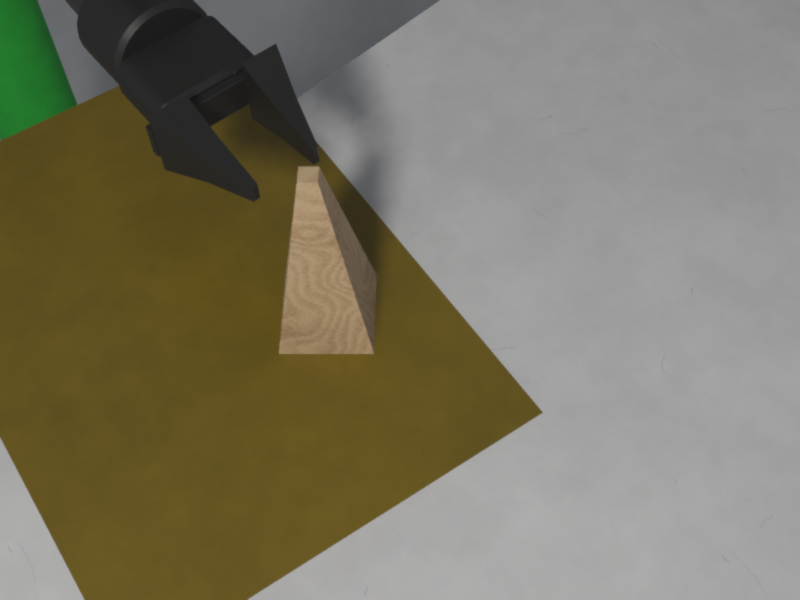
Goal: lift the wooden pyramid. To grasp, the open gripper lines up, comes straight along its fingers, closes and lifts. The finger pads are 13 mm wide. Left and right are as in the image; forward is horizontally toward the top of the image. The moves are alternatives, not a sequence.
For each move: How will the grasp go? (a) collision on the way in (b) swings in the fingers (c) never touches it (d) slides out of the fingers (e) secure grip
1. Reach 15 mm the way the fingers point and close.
d
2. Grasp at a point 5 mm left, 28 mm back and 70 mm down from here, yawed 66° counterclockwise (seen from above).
d
